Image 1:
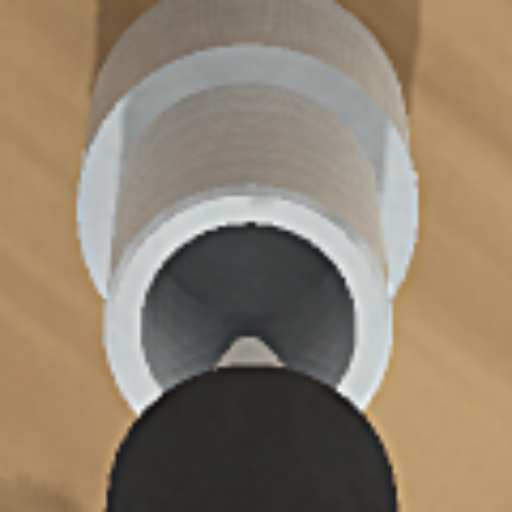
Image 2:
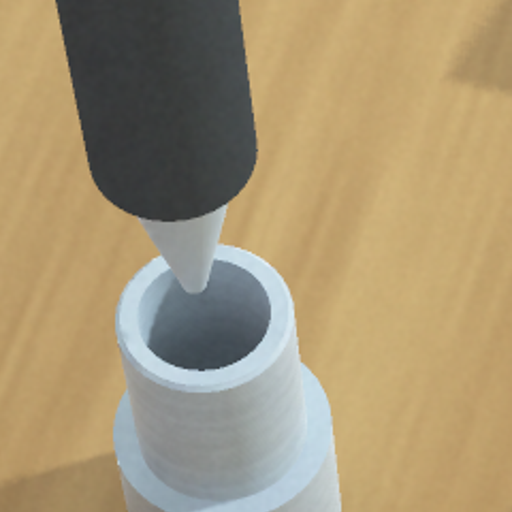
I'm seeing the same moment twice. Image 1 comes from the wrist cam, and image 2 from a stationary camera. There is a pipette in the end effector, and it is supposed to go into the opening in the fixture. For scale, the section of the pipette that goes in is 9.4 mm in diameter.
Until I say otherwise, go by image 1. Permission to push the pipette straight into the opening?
Yes. It's lined up and straight, so push it straight in.
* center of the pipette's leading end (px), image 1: x=248, y=355
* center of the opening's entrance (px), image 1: x=248, y=328
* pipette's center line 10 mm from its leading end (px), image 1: x=250, y=440
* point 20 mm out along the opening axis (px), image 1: x=249, y=498
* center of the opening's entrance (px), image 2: x=204, y=314
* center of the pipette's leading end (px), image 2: x=194, y=283
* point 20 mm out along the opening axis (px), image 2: x=179, y=163
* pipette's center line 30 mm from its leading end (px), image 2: x=154, y=39
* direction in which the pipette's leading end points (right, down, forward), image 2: [-0.01, 0.50, 0.87]
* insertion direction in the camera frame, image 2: [-0.01, 0.50, 0.87]
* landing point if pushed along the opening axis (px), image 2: x=199, y=315
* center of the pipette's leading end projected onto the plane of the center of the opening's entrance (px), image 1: x=248, y=321
